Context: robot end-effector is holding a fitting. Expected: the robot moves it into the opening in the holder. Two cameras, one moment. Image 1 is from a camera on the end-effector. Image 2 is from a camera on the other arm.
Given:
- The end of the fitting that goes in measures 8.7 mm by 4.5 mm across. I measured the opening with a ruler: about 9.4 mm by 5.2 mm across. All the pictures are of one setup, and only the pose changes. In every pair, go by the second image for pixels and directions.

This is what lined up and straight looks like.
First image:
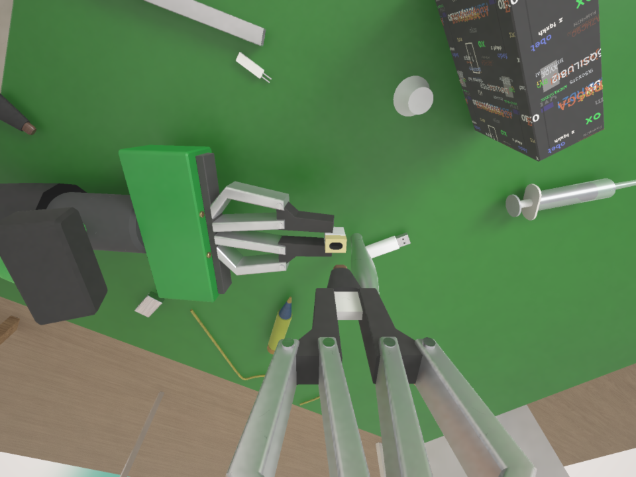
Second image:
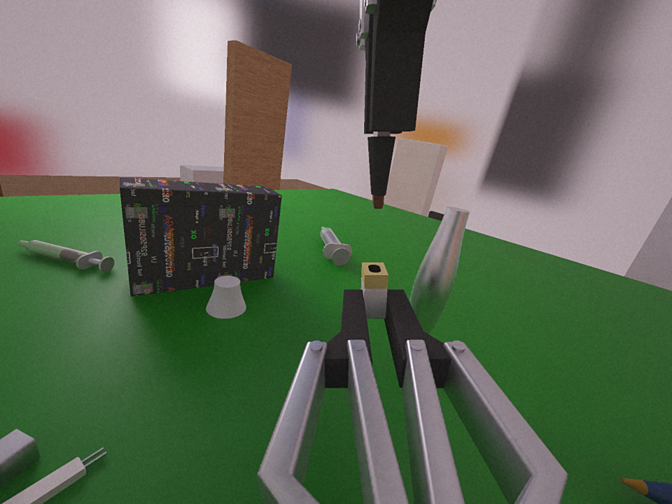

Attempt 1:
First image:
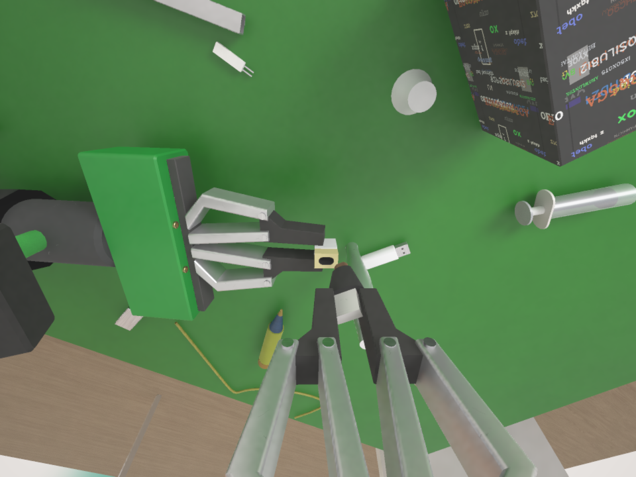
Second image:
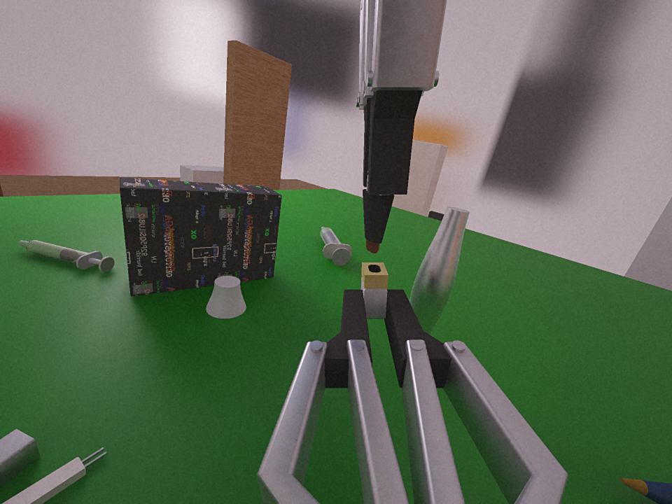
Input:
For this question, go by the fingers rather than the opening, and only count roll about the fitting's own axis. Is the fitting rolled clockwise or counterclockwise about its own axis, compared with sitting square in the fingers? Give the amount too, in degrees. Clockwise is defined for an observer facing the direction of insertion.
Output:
25° counterclockwise
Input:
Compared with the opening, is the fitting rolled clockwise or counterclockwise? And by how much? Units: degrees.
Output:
25° counterclockwise
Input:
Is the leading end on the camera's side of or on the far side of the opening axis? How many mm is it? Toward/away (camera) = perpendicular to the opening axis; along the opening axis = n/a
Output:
8.5 mm to the far side

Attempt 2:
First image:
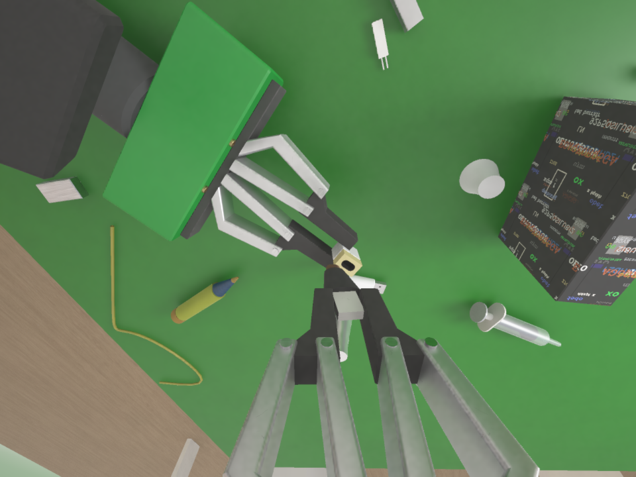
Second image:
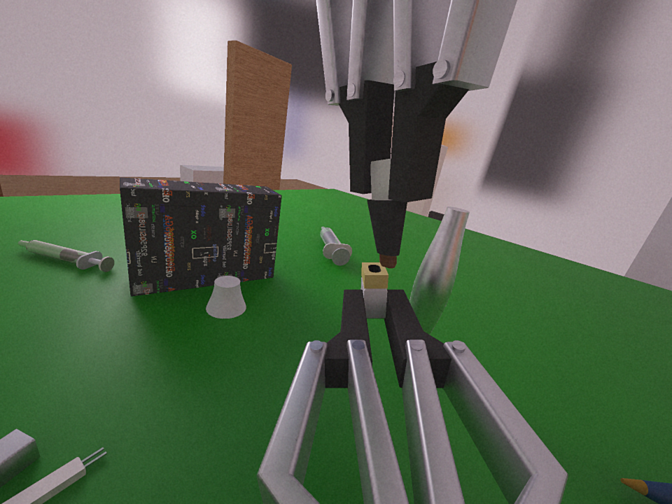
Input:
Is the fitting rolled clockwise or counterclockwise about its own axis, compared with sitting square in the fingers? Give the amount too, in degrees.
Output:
2° clockwise
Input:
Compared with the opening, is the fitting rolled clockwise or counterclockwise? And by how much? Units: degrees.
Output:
34° counterclockwise
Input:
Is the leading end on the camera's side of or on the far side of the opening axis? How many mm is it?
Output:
9.2 mm to the camera's side

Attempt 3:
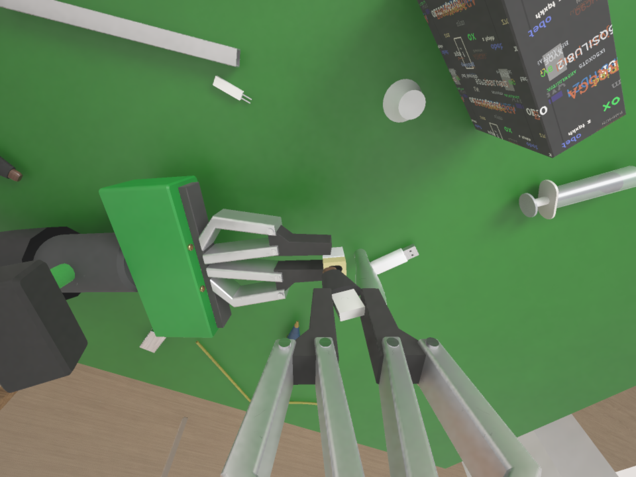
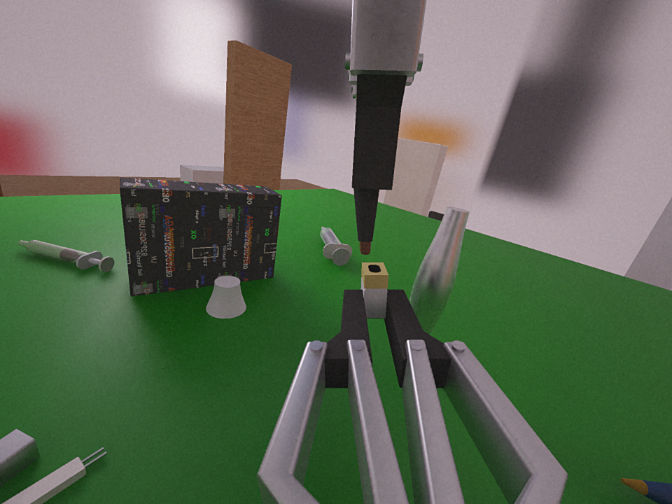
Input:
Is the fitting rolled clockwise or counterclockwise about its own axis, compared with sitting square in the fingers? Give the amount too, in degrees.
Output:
9° counterclockwise
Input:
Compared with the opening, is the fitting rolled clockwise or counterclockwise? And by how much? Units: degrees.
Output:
3° counterclockwise
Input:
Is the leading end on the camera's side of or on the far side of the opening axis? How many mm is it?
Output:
4.9 mm to the camera's side
